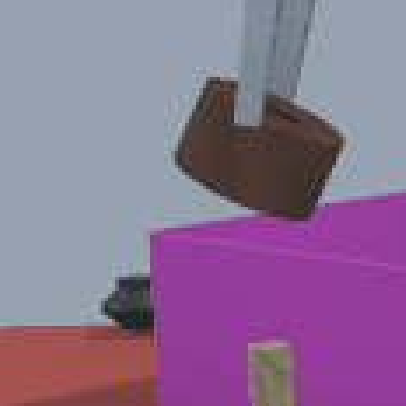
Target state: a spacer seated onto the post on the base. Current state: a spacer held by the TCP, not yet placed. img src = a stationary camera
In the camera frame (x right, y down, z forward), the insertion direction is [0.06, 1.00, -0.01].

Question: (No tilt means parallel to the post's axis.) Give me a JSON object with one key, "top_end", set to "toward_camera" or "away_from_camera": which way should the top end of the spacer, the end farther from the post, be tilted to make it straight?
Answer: {"top_end": "away_from_camera"}
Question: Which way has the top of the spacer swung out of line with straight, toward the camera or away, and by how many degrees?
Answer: Toward the camera, 8°
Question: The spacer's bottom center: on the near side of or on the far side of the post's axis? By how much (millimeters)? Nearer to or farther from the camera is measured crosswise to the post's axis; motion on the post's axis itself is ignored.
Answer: Hard to tell from this view: probably between 11 mm to the near side and 6 mm to the far side. A closer look or another angle would help.
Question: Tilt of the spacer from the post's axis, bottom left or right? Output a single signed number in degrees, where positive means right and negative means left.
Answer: -26
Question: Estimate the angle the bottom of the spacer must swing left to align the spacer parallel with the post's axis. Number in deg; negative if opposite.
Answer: -26
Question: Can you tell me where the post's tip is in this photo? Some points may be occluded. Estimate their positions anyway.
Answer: (269, 345)
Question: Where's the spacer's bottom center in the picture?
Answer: (242, 186)
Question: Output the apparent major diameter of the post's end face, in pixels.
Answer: 42 px
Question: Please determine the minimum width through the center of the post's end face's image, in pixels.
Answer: 8 px
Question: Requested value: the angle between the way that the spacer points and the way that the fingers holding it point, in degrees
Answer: 21°
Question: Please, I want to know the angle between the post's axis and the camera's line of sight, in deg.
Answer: 80°
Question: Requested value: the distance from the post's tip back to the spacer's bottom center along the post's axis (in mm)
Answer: 33 mm
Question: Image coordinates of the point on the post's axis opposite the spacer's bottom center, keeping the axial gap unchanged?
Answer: (260, 184)
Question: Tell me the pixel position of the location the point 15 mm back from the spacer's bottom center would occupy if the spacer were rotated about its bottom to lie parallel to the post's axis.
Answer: (238, 113)
